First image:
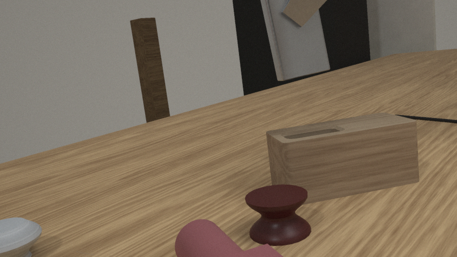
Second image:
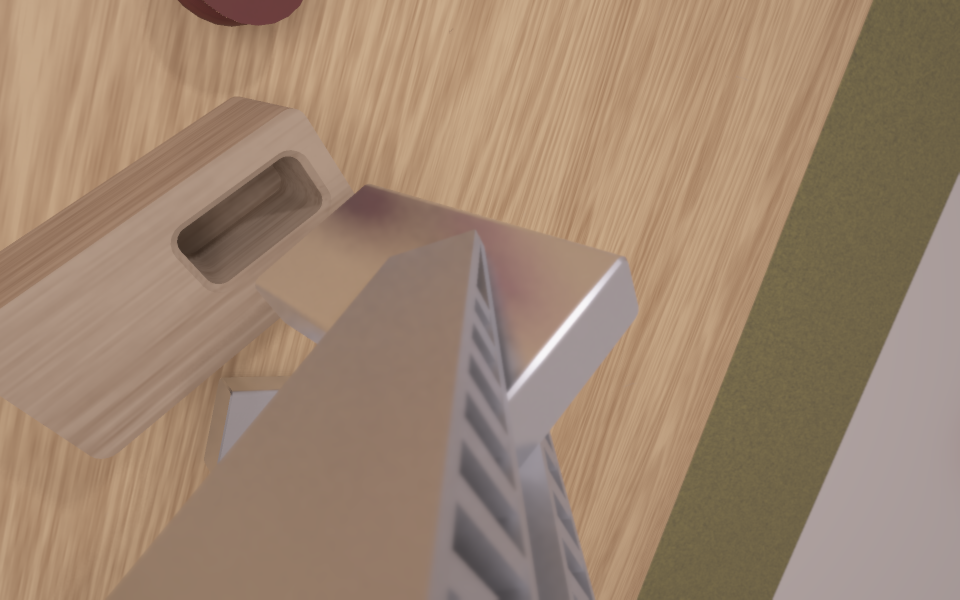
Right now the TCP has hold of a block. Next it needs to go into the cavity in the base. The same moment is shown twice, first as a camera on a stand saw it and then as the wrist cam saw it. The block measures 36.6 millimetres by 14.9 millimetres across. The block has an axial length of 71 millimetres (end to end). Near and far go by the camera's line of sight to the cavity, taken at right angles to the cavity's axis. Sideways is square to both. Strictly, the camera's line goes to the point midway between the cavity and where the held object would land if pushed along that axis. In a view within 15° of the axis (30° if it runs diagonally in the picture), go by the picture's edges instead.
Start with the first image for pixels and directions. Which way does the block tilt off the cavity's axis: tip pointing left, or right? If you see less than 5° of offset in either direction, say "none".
right

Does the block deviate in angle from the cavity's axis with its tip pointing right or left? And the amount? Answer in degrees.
6° right

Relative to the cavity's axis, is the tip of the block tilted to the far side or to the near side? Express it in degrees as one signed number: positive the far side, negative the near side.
-1

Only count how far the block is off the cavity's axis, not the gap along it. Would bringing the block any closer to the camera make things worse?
Yes

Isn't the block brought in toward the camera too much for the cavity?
Yes
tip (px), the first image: [303, 75]
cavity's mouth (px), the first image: [312, 131]
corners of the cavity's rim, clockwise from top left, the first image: [281, 133], [332, 125], [344, 129], [290, 138]
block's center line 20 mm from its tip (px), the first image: [298, 47]
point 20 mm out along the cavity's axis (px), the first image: [310, 105]
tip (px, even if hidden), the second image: [329, 252]
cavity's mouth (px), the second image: [256, 221]
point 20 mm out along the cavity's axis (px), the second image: [283, 238]
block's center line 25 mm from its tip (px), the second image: [394, 281]
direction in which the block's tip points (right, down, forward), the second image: [-0.70, -0.29, 0.65]
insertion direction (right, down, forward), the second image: [-0.62, -0.32, 0.71]
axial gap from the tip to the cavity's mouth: 42.6 mm
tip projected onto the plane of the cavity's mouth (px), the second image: [263, 213]
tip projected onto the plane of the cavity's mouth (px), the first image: [309, 132]

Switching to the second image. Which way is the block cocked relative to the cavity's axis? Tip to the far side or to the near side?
near side

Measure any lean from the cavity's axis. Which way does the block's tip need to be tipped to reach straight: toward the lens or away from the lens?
Away from the lens, by 5°.
